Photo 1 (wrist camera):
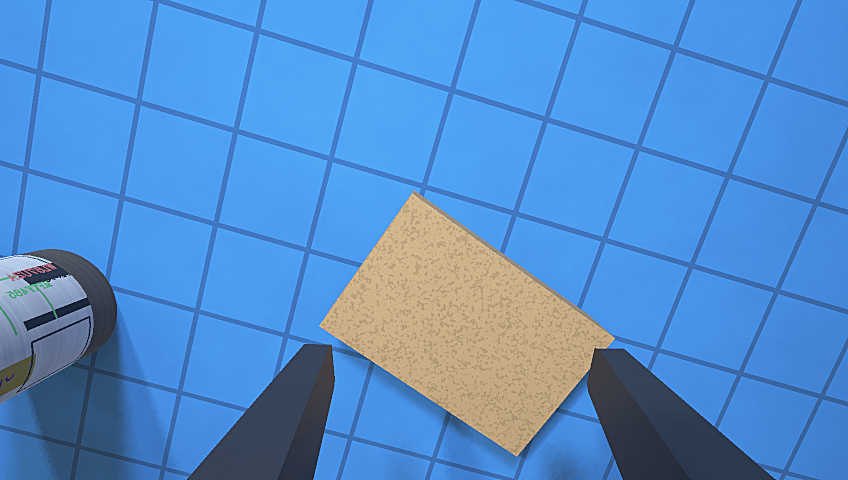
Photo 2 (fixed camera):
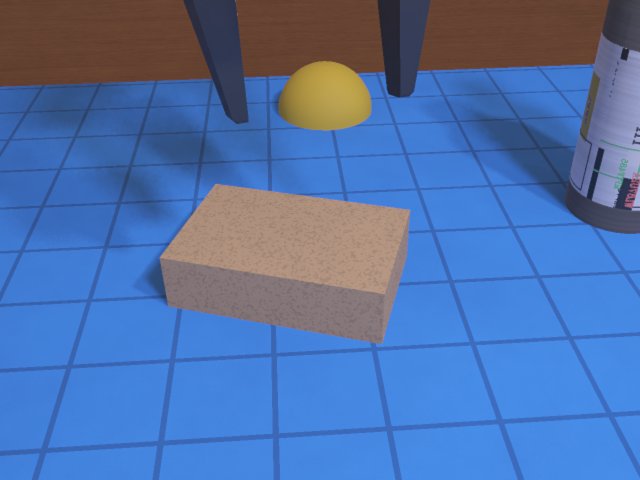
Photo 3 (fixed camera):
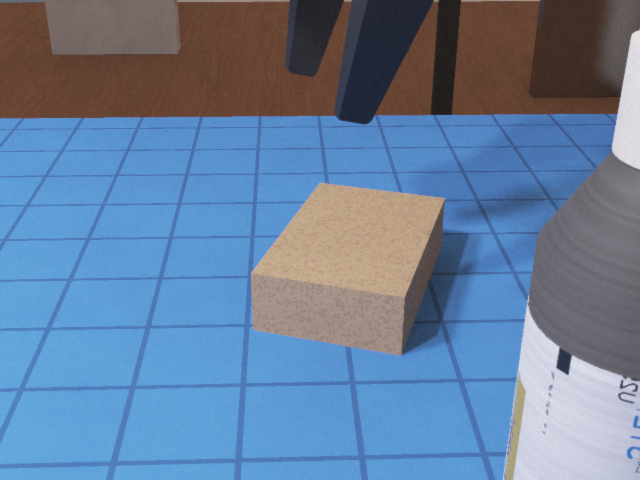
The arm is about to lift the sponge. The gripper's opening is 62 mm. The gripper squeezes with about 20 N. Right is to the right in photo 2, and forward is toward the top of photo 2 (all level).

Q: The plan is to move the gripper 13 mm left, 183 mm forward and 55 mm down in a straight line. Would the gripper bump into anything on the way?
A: No
